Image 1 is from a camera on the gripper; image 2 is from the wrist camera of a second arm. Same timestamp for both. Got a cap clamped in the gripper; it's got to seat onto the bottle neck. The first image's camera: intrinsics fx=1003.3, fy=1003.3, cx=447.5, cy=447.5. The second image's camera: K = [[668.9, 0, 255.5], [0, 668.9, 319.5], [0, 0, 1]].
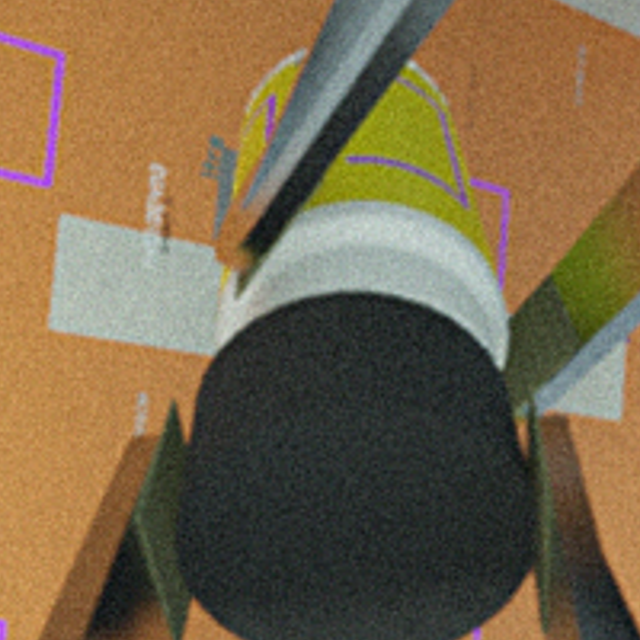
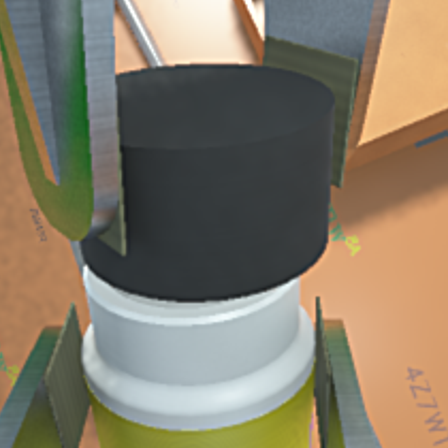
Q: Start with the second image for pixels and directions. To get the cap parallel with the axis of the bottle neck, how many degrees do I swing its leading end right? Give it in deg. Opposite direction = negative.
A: 0
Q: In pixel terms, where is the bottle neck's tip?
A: x=192, y=259
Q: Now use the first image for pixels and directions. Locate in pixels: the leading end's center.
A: x=354, y=425
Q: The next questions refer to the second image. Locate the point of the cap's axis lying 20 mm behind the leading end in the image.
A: x=197, y=122
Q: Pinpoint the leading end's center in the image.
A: x=205, y=236
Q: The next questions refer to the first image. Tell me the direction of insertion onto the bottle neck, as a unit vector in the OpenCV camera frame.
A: [-0.11, -0.63, 0.77]
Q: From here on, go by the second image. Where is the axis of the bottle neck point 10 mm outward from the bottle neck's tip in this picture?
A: x=188, y=207
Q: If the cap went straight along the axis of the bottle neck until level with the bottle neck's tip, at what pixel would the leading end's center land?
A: x=207, y=258
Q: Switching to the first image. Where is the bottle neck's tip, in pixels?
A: x=369, y=413
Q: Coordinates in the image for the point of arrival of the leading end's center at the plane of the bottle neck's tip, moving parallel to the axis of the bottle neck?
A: x=353, y=406
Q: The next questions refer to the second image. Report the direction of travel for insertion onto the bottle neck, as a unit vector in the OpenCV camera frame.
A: [0.02, 0.82, 0.57]
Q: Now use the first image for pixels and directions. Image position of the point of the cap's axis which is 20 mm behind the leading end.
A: x=360, y=528
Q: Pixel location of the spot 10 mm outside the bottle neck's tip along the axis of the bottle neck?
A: x=372, y=459
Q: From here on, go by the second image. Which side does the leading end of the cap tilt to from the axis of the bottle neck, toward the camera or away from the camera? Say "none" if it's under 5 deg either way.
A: none
